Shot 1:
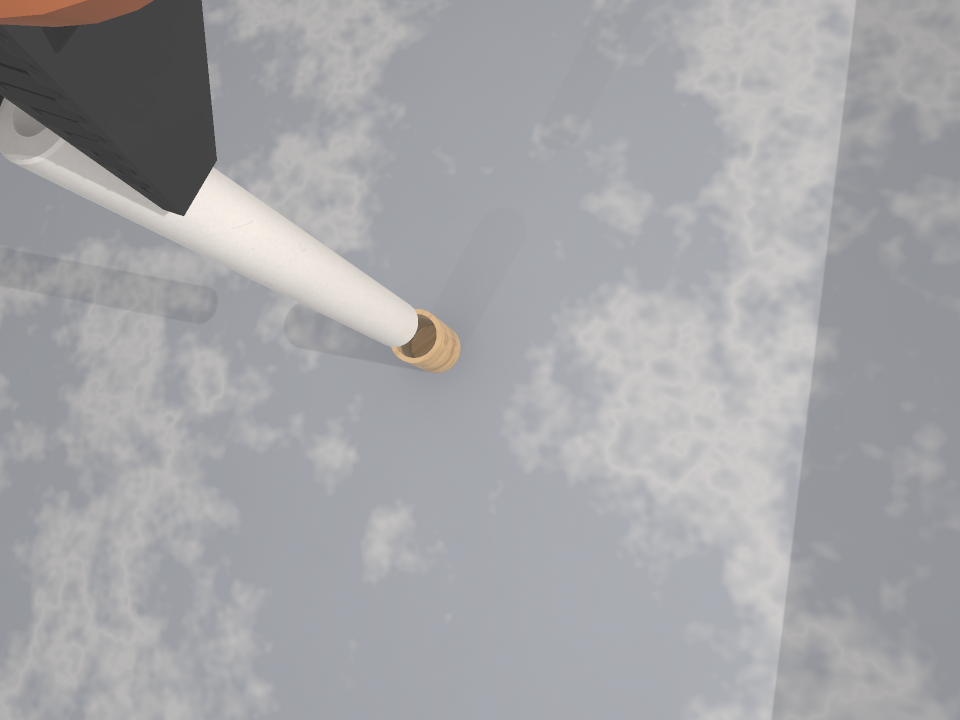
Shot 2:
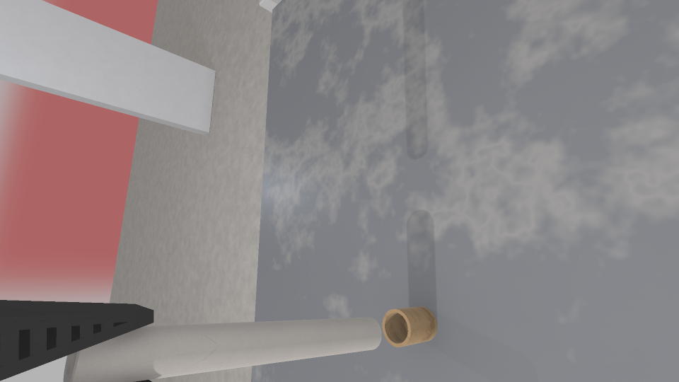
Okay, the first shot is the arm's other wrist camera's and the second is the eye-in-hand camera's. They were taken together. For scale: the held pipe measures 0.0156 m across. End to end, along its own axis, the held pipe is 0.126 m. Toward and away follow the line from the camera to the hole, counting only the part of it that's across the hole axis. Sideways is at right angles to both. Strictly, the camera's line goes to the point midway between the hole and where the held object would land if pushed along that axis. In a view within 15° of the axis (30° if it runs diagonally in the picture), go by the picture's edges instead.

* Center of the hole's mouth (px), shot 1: (415, 335)
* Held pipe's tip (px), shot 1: (396, 323)
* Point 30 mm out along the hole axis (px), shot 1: (384, 317)
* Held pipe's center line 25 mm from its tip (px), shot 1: (362, 303)
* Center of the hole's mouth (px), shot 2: (396, 327)
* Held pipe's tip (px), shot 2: (370, 333)
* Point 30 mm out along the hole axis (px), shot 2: (358, 333)
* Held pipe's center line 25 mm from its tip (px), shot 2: (335, 336)
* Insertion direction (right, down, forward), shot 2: [0.73, 0.17, 0.66]
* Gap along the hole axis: 21 mm
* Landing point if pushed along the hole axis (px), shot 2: (395, 329)
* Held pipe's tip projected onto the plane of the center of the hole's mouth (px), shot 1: (417, 336)
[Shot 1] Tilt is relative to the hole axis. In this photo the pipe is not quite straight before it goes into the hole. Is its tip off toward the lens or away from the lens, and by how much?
Toward the lens, 2.9°
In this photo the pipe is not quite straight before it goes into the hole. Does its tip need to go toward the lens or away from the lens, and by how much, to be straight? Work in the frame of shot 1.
Away from the lens, 2.9°
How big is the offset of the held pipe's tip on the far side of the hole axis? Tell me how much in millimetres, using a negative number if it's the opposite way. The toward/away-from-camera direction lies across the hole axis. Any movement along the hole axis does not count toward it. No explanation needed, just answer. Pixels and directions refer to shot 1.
-1
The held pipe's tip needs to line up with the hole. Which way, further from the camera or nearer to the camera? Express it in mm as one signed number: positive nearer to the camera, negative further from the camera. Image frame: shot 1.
-1
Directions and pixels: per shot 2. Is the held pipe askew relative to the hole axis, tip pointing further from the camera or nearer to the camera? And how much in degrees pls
1.3° further
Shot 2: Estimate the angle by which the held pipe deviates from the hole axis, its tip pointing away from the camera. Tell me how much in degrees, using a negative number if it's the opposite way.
1.3
